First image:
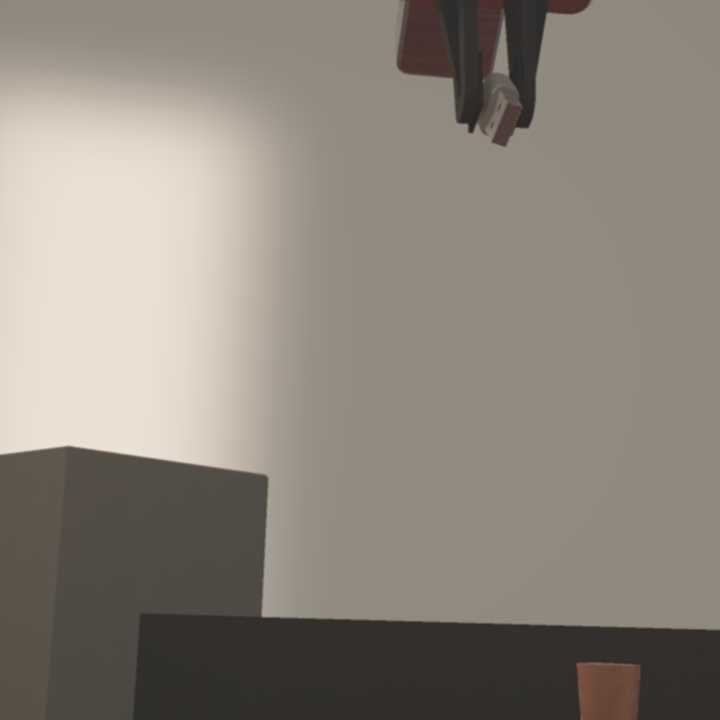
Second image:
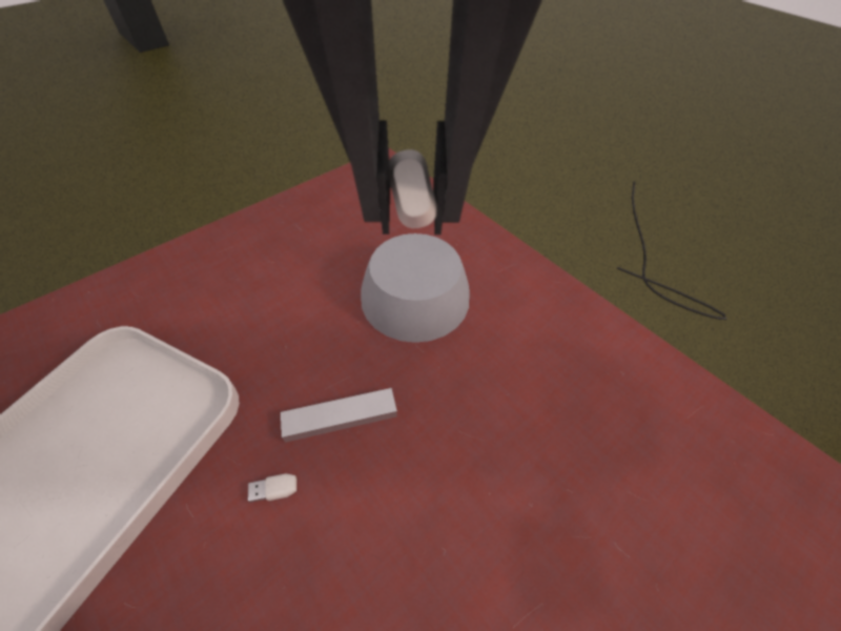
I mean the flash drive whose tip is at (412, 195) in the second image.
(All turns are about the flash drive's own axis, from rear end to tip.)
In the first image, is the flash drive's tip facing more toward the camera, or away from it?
toward
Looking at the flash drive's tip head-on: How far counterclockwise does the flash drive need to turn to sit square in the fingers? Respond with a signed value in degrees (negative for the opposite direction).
14
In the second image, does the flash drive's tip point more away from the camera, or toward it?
away
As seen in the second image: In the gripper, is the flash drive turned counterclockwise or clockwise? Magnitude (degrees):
counterclockwise, 14°
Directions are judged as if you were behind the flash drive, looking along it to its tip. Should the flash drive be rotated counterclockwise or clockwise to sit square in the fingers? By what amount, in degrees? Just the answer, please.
clockwise, 14°
